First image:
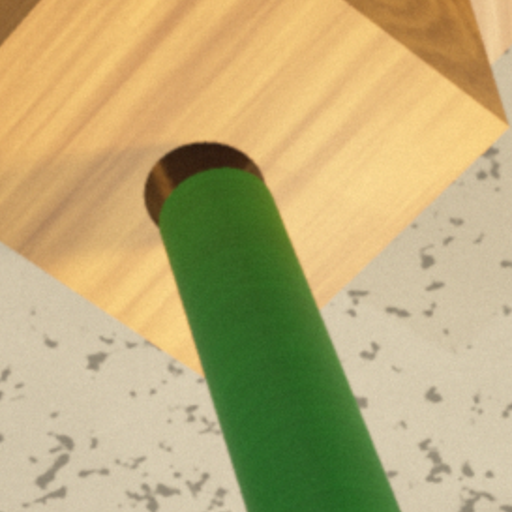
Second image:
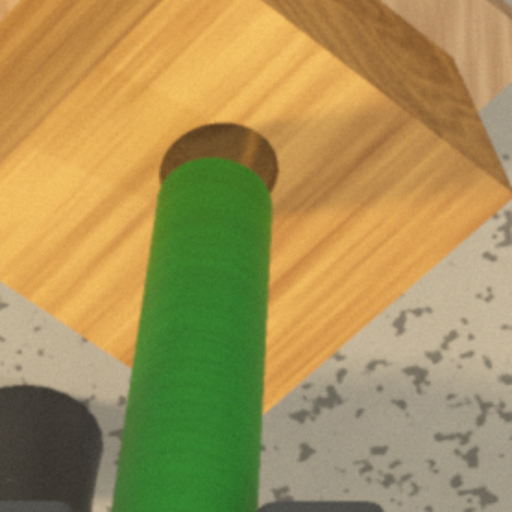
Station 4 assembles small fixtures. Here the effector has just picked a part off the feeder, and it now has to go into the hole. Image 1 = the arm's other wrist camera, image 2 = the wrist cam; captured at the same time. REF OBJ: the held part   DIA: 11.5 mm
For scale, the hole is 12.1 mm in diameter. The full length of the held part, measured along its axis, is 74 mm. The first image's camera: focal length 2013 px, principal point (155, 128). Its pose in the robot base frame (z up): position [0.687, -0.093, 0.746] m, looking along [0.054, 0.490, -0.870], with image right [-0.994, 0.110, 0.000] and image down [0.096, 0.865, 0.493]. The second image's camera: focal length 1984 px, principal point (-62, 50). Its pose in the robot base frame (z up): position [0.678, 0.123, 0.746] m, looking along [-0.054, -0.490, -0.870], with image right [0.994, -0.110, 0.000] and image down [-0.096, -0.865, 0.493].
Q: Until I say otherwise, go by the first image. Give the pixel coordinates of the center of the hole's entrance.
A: (205, 194)
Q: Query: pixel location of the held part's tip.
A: (214, 211)
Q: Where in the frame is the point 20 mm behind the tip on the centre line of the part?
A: (259, 336)
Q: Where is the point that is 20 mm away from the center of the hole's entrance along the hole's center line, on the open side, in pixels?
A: (210, 311)
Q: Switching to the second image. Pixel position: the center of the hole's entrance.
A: (218, 173)
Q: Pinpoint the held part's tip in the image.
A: (215, 200)
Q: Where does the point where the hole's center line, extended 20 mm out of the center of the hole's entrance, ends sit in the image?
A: (245, 290)
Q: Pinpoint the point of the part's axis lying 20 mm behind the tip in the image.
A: (203, 314)
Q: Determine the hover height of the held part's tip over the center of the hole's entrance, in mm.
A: 4.1 mm
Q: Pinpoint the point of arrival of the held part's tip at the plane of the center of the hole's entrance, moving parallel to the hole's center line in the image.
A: (210, 178)
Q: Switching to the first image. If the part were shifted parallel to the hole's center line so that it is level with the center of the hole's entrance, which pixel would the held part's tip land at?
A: (213, 189)
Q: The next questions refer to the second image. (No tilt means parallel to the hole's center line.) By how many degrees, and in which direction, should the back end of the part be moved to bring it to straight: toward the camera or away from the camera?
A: 5°, away from the camera
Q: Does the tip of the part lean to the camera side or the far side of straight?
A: It leans to the far side, by 5°.
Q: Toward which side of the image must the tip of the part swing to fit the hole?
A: Left
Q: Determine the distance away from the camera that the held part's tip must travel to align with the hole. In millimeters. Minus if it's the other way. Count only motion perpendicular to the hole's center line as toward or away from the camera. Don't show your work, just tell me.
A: -0.4
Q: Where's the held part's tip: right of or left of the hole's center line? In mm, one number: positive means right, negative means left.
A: -1.0
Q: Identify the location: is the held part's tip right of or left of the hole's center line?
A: left
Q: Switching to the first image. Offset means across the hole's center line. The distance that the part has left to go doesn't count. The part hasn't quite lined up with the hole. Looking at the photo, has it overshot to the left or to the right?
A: It has overshot to the right.
